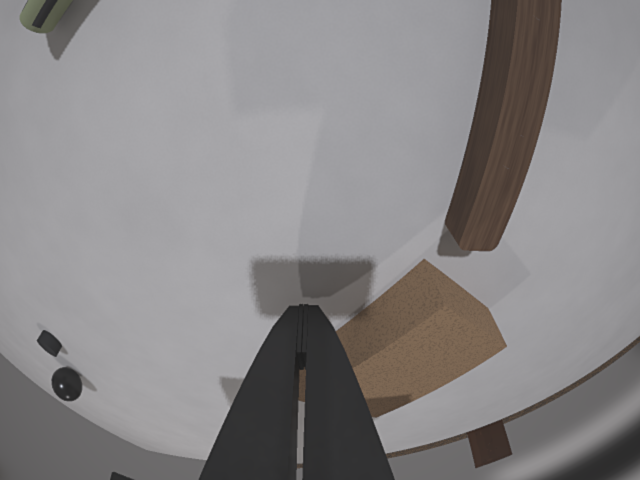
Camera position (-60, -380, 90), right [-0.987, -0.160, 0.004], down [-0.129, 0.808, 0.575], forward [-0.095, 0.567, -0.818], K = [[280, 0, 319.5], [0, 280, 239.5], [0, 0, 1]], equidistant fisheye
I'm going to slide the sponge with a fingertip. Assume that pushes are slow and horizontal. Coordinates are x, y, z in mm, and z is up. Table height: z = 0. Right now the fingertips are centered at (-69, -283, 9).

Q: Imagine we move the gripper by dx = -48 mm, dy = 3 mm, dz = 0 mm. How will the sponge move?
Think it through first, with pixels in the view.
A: The push goes from (305, 313) to (402, 324).
In the view, it goes mostly right.
The center of mass is at (396, 358). Projected to the push's height, it's at (395, 350).
The push's line passes above the center of mass.
Pushing right, above the center of mass, turns it clockwise.
Answer: It slides, and turns clockwise by about 30° (seen from above).
